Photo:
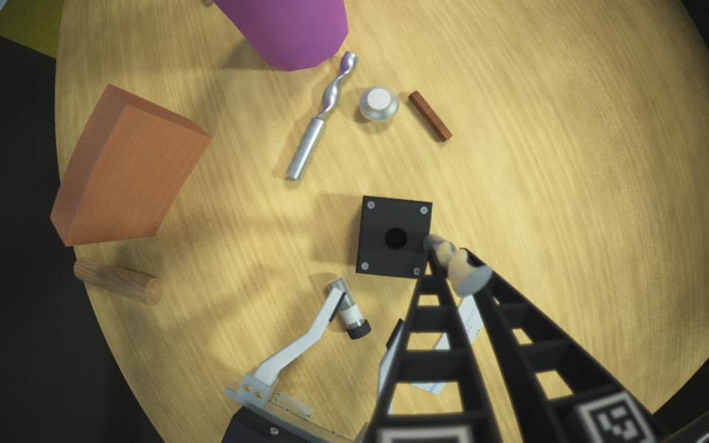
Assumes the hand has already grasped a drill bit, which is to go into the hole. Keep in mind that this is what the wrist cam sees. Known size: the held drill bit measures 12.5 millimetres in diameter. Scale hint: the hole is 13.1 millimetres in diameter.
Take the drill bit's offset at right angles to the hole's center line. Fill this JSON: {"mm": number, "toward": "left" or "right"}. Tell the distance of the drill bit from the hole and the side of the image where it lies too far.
{"mm": 22.4, "toward": "right"}

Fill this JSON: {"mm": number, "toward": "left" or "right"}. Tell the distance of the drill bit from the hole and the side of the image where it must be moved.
{"mm": 22.4, "toward": "left"}

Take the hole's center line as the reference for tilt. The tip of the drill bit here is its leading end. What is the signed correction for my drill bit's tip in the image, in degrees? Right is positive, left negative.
-3°

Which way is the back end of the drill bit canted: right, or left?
It's canted left.

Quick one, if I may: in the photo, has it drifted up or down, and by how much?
Down, 2.9 mm

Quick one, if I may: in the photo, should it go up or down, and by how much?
Up, 2.9 mm

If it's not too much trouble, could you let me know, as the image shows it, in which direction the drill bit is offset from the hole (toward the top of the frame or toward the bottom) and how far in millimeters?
Toward the bottom of the frame, 2.9 mm
